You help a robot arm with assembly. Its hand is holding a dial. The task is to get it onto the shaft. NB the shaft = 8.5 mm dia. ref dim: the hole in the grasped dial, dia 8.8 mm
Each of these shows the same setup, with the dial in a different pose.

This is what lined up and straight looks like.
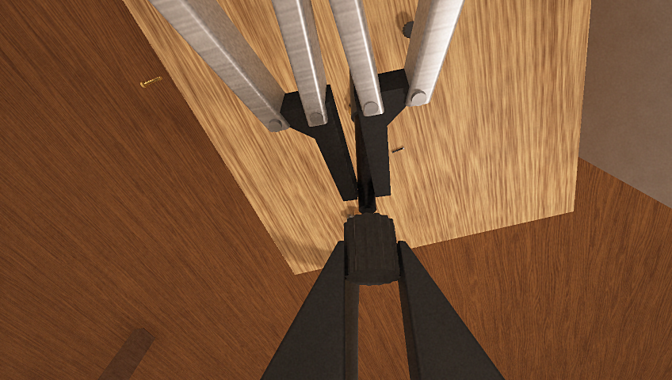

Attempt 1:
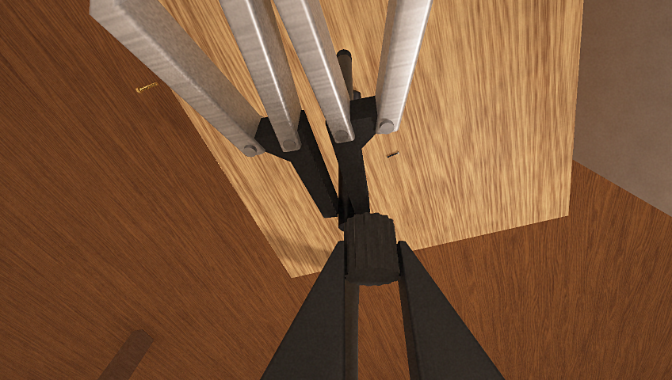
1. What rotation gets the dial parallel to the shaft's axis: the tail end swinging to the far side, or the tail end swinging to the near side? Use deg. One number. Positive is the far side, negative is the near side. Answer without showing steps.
1
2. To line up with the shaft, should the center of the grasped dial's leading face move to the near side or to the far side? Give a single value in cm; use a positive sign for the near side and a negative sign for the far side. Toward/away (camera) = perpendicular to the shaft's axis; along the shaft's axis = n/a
-0.59
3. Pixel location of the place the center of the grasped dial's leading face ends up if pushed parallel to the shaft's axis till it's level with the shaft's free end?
(368, 222)
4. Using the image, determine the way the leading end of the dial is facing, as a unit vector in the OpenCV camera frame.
[0.01, -0.80, 0.60]

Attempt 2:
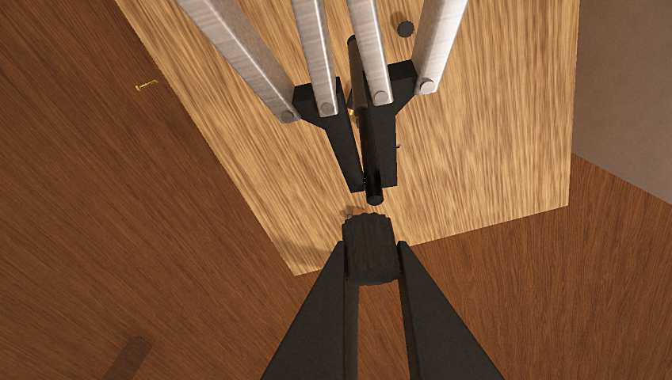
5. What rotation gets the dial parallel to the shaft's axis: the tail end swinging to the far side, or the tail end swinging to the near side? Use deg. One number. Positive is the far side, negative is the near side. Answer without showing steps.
0
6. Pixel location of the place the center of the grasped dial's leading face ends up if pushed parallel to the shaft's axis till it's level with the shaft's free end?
(364, 203)
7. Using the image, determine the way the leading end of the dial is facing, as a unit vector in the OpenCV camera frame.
[-0.06, -0.80, 0.59]

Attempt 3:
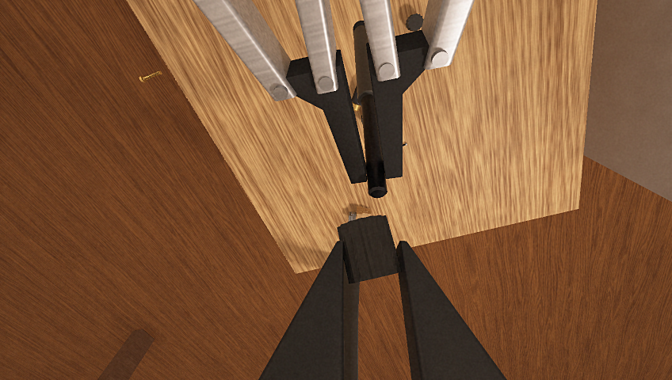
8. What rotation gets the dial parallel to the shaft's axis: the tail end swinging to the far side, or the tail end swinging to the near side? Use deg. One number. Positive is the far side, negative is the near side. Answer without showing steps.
-18
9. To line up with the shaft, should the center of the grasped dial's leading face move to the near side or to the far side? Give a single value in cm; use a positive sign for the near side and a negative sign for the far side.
0.76
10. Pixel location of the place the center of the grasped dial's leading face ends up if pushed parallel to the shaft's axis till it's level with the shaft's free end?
(360, 204)
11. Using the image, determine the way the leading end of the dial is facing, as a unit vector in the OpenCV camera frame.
[-0.21, -0.92, 0.32]

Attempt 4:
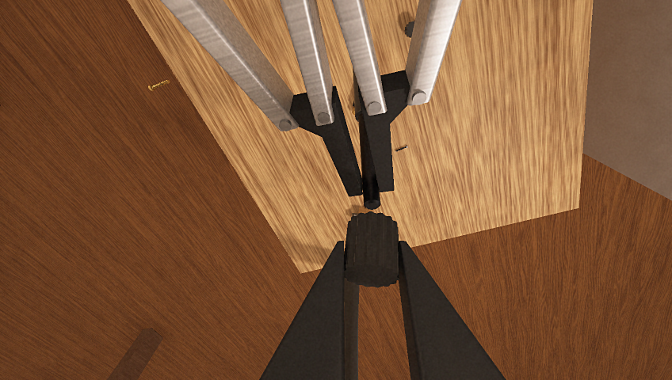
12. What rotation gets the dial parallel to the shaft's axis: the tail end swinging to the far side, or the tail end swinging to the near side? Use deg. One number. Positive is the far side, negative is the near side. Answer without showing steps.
6
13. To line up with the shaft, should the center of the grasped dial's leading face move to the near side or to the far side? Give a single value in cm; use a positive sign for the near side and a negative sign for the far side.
-0.31
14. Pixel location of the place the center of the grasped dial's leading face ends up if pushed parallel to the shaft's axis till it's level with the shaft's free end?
(370, 203)
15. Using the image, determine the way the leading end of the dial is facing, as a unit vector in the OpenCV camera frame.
[0.12, -0.75, 0.64]

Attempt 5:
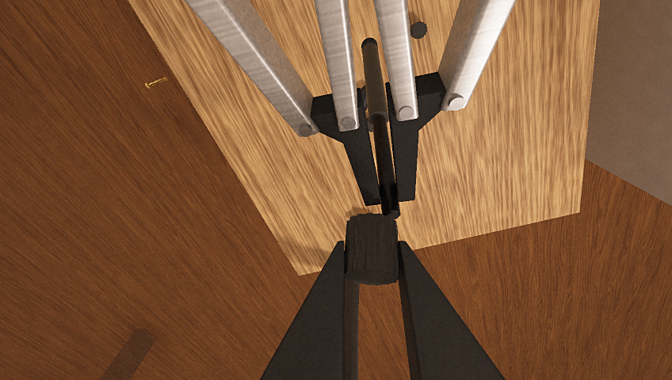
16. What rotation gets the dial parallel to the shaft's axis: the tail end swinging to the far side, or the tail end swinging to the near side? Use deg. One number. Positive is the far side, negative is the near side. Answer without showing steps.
-1
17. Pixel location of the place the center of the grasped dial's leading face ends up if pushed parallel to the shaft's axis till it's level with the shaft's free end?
(371, 217)
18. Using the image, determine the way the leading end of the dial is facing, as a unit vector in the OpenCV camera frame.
[0.08, -0.83, 0.56]
